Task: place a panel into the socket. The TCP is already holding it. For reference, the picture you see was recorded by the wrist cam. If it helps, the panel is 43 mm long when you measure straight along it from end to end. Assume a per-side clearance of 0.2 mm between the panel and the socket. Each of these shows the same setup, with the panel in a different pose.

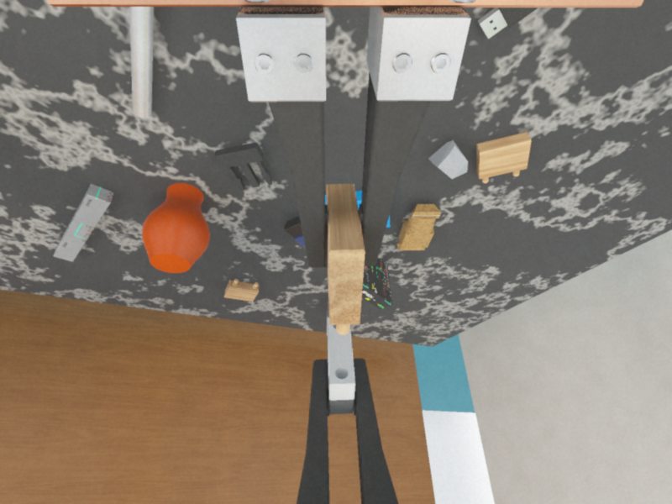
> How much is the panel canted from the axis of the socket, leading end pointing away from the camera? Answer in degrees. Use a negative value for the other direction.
0.0

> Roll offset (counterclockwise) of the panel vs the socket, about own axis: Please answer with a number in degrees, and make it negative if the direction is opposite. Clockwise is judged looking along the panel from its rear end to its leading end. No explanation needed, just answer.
0.0

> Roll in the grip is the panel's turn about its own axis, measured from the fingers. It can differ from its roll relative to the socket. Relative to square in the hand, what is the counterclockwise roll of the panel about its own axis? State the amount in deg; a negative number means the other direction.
0.0

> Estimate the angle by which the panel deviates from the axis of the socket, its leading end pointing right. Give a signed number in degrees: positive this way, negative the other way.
0.0

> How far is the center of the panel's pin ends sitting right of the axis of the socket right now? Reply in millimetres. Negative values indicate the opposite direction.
0.0
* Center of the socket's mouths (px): [340, 347]
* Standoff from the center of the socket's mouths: 27.8 mm

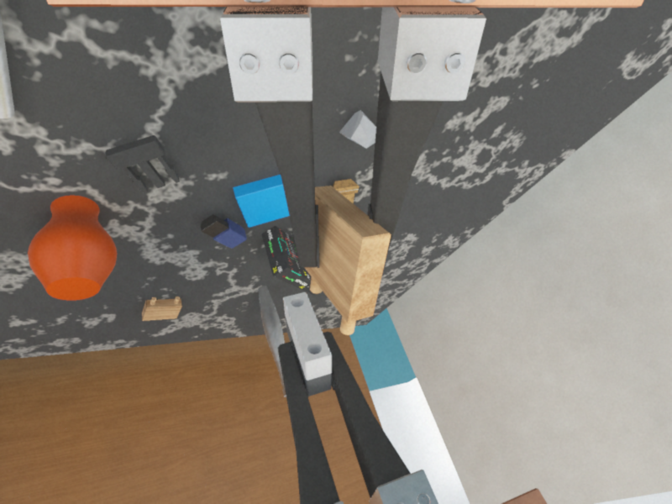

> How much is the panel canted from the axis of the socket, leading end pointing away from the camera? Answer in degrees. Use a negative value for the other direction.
-7.9

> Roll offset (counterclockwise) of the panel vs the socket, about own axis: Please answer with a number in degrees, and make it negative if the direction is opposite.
8.7

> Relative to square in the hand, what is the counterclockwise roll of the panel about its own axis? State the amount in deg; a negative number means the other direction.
26.1

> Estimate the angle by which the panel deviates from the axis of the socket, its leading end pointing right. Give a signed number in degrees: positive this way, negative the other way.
-6.9

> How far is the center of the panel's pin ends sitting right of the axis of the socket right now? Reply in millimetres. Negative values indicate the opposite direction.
10.2
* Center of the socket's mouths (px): [305, 324]
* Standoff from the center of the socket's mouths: 11.4 mm

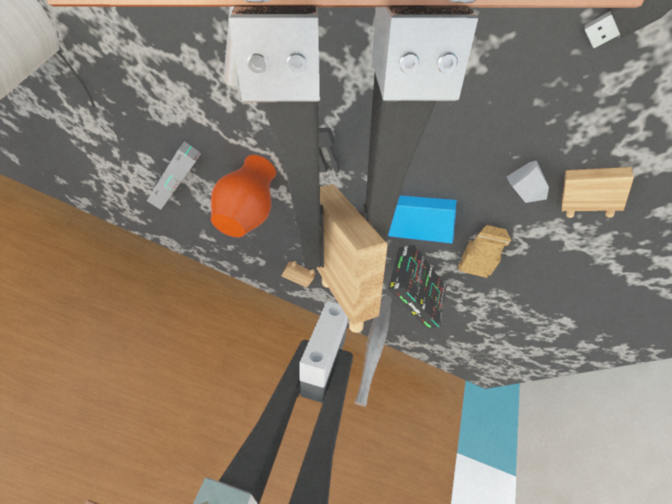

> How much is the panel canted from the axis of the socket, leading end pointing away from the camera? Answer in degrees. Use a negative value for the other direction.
0.9

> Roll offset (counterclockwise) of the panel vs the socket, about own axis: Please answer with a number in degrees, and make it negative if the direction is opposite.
41.1

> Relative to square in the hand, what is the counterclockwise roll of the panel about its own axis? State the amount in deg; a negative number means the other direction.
22.2

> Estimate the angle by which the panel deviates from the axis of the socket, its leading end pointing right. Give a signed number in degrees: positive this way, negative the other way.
2.5

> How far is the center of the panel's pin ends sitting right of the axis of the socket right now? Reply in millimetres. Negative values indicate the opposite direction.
5.4
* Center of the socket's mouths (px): [326, 332]
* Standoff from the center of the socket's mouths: 17.7 mm

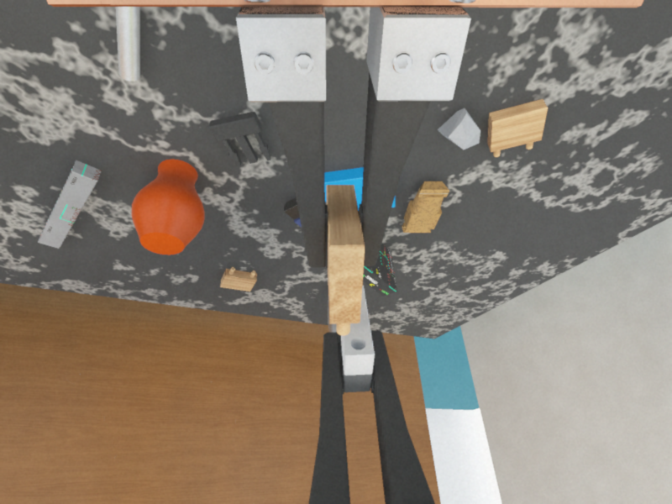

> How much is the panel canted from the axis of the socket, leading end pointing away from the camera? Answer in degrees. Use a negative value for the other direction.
-2.7

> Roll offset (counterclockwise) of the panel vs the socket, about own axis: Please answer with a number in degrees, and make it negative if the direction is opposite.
-0.9

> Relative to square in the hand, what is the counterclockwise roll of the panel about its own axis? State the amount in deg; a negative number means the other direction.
0.0

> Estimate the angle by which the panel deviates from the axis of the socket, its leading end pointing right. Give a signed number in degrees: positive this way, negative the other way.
0.3

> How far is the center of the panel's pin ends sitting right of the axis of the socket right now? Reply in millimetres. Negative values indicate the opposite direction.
-5.5
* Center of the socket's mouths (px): [354, 316]
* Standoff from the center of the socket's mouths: 1.7 mm

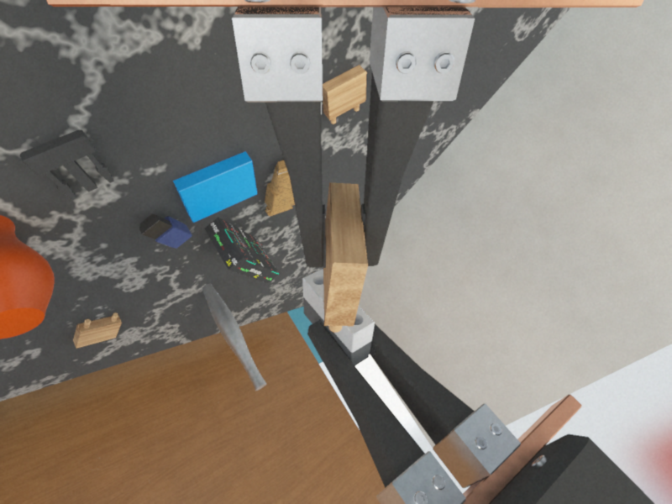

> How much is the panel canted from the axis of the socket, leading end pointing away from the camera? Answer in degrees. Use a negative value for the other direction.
4.8

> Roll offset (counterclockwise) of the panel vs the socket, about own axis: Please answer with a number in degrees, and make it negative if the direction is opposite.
-33.6

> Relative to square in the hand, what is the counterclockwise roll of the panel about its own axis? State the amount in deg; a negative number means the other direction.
-0.3

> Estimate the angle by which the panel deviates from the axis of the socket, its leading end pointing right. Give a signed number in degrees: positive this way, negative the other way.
-3.7

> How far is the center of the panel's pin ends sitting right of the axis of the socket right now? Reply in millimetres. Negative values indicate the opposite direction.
-1.0
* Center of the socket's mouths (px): [336, 298]
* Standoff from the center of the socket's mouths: 1.8 mm

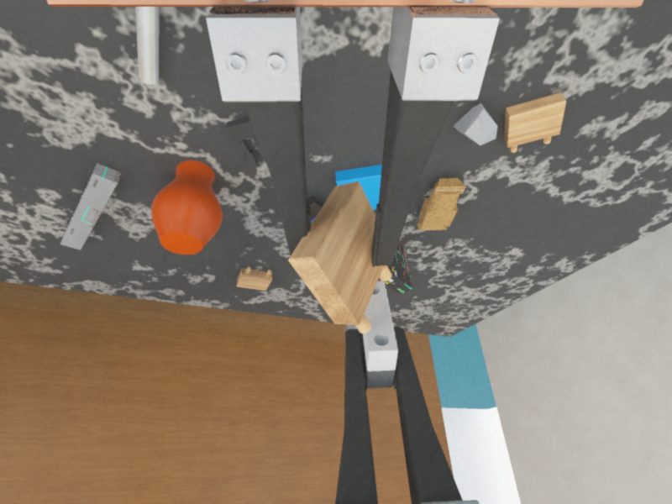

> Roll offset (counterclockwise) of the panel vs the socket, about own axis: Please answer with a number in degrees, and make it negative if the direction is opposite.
-26.7

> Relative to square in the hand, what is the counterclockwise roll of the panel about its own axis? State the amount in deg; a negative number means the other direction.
-27.6

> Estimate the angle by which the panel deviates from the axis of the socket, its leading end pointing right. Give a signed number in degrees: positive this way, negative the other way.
25.5

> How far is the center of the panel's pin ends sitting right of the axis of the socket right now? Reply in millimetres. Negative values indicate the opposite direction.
-0.4
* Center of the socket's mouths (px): [377, 313]
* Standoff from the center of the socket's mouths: 3.5 mm

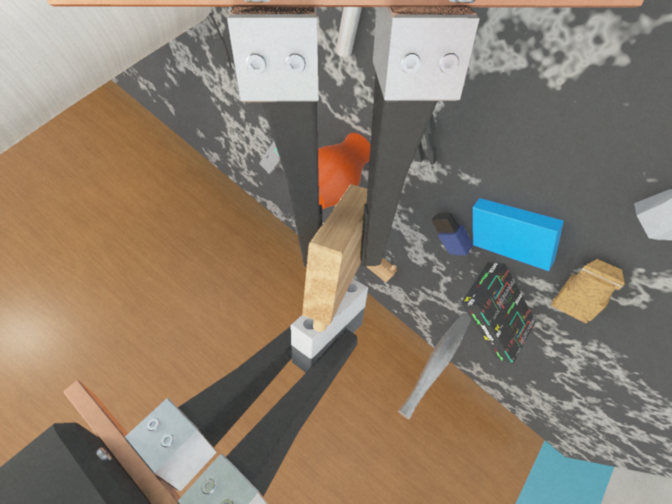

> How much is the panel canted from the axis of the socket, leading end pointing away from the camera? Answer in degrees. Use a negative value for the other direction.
0.3

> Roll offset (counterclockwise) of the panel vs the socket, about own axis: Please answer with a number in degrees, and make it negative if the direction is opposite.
18.6

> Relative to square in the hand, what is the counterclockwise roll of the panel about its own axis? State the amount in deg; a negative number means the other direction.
-22.5

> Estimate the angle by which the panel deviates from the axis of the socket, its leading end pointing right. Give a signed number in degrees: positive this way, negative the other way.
-3.4

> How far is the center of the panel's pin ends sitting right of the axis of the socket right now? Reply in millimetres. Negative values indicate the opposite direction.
0.0
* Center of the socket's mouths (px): [331, 304]
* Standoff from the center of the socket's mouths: 0.4 mm

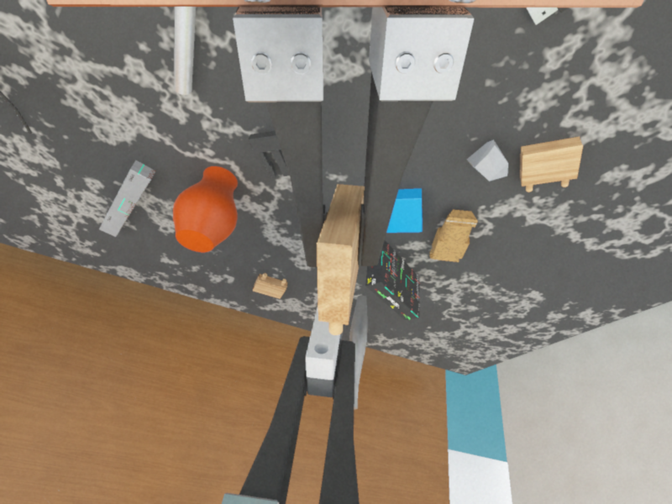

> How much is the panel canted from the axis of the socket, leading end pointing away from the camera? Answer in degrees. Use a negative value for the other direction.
0.0

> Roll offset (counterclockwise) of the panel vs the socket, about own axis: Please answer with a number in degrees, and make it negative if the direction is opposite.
-1.8

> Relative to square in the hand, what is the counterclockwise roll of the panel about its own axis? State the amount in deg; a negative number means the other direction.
-11.5

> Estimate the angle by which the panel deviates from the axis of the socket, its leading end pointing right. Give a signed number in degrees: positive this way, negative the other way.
0.0

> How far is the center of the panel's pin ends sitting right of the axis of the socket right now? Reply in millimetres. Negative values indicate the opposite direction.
5.7
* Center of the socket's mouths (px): [326, 323]
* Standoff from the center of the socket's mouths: 10.1 mm
